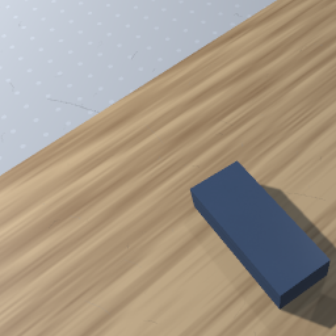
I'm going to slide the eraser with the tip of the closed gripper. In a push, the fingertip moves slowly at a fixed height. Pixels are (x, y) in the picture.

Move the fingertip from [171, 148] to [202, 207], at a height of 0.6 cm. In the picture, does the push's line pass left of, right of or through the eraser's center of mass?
Left of it

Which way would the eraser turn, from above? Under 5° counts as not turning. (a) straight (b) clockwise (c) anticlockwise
c
